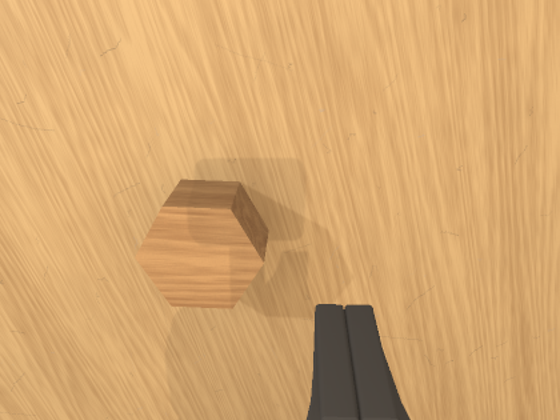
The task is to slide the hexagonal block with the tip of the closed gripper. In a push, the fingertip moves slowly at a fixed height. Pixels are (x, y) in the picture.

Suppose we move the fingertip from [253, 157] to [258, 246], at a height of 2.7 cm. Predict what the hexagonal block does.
It slides, and turns clockwise by about 20° (seen from above).
